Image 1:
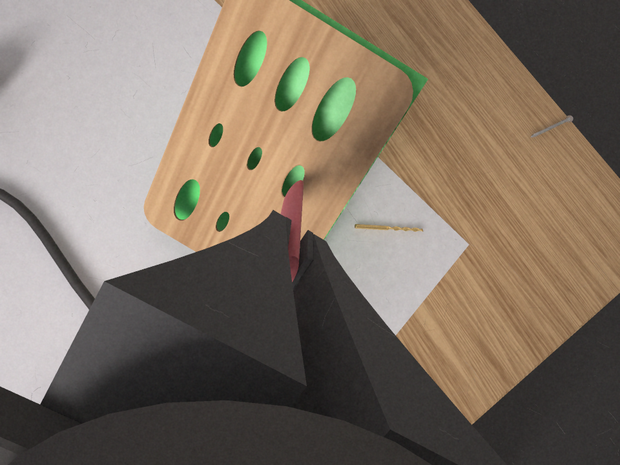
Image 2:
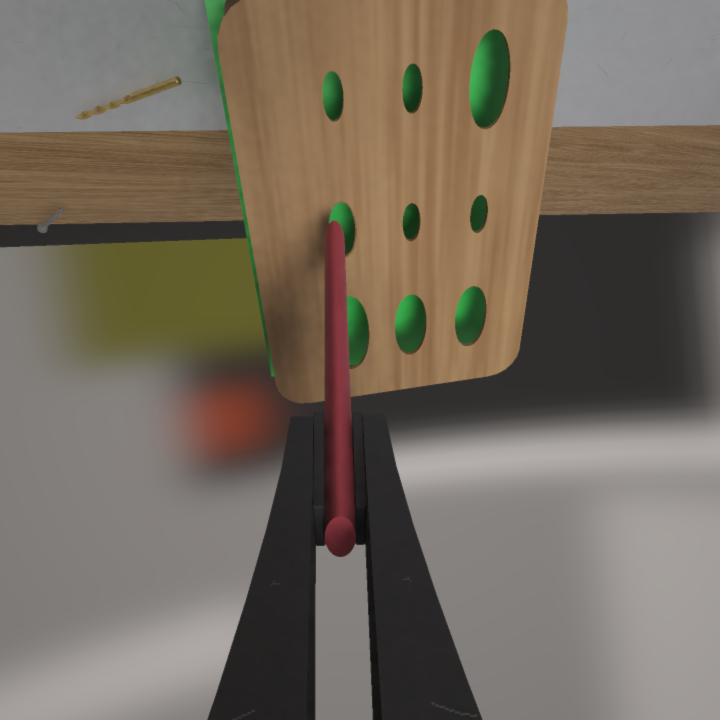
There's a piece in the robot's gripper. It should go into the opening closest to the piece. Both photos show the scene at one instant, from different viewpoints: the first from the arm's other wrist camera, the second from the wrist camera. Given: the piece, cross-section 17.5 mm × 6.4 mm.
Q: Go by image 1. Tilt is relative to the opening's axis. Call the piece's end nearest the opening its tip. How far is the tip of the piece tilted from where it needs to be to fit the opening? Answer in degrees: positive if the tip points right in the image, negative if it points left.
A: -11°
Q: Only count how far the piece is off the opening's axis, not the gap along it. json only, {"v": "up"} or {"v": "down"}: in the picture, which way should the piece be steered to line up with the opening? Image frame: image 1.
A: {"v": "up"}
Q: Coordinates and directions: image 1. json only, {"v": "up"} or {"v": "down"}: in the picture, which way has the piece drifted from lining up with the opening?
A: {"v": "down"}
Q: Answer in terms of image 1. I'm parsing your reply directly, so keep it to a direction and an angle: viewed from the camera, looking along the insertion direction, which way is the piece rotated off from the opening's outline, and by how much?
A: clockwise 3°
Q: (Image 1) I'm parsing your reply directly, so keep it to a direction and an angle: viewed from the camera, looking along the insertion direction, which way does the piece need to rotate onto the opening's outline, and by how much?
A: counterclockwise 3°
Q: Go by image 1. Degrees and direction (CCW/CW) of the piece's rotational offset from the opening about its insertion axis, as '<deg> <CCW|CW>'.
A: 3 CW
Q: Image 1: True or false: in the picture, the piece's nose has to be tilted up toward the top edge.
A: True
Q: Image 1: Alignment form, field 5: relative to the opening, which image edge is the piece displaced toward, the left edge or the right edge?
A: Right edge
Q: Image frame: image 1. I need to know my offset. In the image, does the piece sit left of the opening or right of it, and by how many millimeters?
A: Right of it, 2.8 mm
